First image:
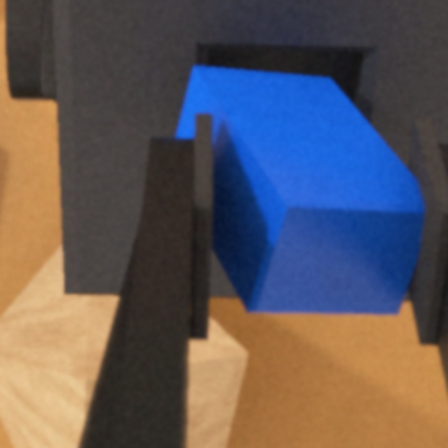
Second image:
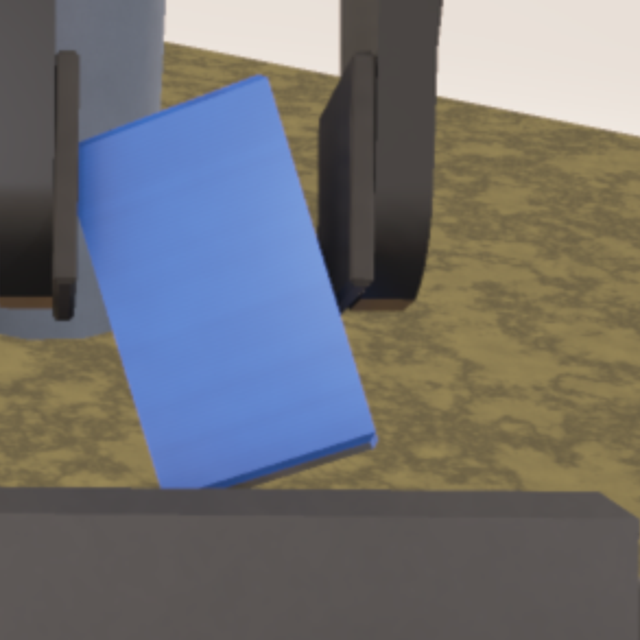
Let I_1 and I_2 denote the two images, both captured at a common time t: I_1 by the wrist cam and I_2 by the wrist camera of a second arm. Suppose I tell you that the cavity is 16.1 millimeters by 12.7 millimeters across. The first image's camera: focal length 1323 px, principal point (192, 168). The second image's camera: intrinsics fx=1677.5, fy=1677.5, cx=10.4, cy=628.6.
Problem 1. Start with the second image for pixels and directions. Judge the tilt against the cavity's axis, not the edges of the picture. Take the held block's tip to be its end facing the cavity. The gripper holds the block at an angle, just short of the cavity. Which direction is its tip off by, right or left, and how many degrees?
Right, 17.2 degrees
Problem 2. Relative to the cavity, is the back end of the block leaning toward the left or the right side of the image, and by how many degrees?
Toward the left side, 17.2 degrees
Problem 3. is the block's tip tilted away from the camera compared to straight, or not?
yes
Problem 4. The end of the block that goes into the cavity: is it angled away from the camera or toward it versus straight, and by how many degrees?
Away from the camera, 3.2°
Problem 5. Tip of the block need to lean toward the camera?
Yes
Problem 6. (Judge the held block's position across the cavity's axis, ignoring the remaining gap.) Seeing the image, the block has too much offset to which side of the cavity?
The right
